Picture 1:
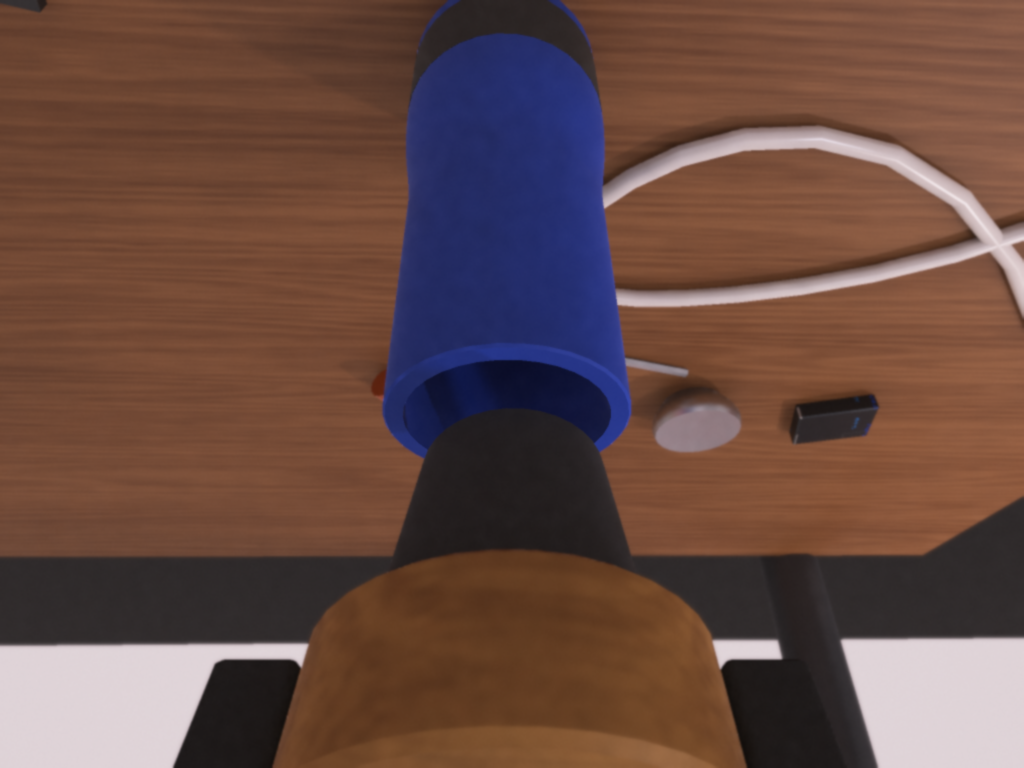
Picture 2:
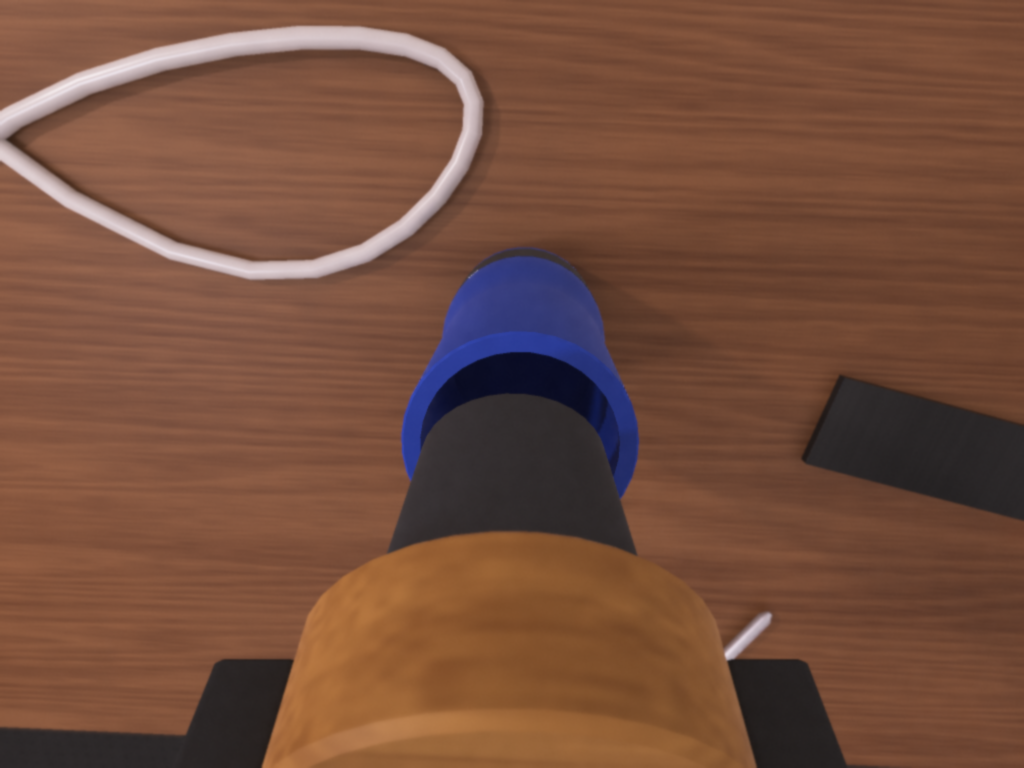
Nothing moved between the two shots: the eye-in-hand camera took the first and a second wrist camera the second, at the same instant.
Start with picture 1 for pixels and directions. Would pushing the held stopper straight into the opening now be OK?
No. Swing the held stopper's rear end 19° to the far side, pivoting on its leading end. Move the held stopper 0.8 mm left and 1.2 mm to the near side. Then push it straight in.
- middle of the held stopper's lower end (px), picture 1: (513, 478)
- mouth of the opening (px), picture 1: (507, 421)
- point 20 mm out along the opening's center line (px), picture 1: (508, 544)
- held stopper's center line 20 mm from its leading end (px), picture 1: (512, 594)
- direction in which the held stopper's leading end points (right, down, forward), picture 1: [0.00, -0.61, 0.80]
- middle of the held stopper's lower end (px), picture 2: (513, 466)
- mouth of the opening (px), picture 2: (519, 448)
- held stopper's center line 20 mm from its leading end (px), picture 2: (512, 582)
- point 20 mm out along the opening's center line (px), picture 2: (517, 510)
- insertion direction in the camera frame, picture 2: [0.02, -0.32, 0.95]
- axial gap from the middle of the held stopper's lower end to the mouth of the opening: 9.3 mm
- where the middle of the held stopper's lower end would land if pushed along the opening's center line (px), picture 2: (514, 441)
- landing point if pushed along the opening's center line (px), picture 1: (512, 425)
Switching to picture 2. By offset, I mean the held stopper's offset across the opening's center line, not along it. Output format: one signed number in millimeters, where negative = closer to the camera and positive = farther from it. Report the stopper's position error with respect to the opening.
-1.2
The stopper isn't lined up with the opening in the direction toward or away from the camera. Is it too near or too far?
Too near
